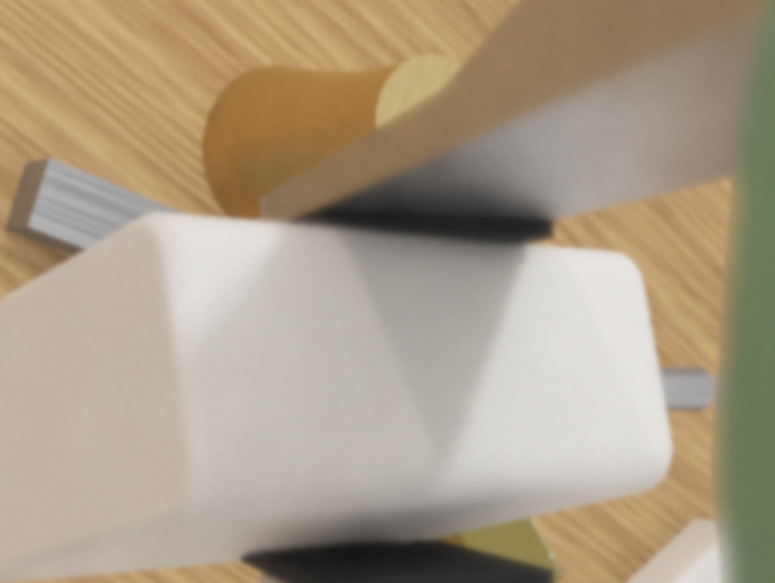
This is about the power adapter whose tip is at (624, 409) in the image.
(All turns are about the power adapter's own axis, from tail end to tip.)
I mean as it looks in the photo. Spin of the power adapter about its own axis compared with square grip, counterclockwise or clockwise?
counterclockwise
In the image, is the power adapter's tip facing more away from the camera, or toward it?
away
